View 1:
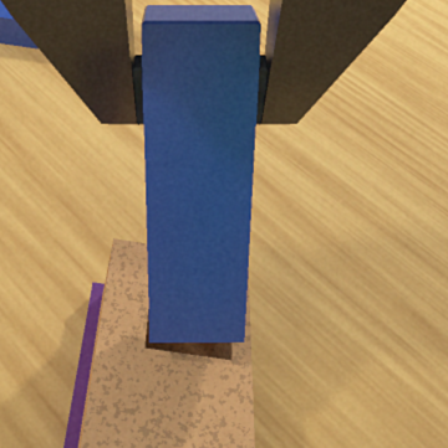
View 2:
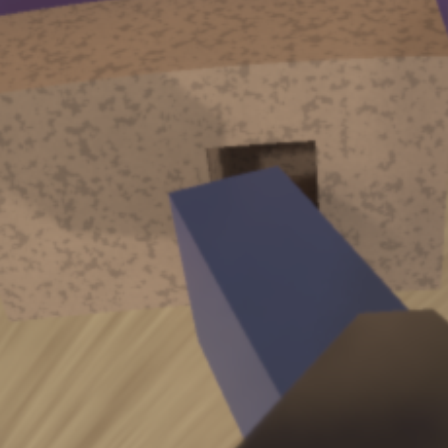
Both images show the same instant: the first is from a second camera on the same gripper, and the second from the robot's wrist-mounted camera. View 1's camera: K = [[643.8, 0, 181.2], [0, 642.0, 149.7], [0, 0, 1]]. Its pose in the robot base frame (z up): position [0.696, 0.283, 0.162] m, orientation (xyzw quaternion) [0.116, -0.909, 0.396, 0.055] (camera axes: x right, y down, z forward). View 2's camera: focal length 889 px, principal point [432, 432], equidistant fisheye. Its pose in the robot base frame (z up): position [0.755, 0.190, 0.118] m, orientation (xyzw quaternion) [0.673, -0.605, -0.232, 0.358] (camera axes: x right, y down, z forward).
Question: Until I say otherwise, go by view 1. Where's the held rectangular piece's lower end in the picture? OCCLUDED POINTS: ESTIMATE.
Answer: [196, 323]
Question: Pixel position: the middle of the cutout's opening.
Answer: [189, 328]
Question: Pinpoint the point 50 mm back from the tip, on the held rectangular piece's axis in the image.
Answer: [198, 140]
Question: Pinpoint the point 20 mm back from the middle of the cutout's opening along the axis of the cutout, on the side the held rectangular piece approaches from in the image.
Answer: [206, 285]
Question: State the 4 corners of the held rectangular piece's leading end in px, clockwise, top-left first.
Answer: [154, 306], [237, 306], [241, 342], [152, 342]
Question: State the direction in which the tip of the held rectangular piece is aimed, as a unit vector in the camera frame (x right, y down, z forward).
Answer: [0.00, 0.91, 0.42]
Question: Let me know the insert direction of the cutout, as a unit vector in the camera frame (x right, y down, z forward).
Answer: [-0.19, 0.71, 0.68]
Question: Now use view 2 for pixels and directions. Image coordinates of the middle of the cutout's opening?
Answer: [267, 211]
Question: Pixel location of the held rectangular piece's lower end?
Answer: [234, 254]
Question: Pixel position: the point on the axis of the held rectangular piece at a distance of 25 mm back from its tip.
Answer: [291, 344]
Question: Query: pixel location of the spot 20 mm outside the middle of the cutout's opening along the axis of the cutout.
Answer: [264, 304]
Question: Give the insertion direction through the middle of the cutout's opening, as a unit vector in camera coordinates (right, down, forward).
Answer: [-0.12, -0.76, 0.64]
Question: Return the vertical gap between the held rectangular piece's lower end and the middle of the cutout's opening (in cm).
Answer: 0.95 cm
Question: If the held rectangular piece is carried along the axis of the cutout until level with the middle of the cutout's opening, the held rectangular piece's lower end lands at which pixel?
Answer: [237, 213]
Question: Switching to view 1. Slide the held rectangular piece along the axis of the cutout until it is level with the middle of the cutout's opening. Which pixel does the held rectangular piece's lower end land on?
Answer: [188, 342]
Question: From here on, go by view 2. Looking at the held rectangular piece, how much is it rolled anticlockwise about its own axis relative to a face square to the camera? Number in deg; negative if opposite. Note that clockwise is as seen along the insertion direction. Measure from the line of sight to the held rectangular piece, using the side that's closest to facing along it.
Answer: -20
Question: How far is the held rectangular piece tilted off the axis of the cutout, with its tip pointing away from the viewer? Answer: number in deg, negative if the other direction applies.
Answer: 14
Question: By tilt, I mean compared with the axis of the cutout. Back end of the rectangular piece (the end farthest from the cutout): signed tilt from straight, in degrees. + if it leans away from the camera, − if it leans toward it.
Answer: -14°
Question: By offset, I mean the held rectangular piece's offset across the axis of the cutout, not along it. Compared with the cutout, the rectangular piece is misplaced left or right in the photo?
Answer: Left
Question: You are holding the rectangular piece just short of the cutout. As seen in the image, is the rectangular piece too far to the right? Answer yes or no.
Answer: No
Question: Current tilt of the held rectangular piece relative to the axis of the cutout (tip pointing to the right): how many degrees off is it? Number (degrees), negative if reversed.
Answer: -17
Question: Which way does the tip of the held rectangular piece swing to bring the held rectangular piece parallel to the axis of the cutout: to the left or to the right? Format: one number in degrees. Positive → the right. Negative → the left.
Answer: 17
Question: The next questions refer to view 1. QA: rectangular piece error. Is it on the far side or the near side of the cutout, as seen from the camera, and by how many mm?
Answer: Near side, 4.0 mm
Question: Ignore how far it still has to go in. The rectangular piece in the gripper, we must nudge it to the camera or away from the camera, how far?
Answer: Away from the camera, 4.0 mm.
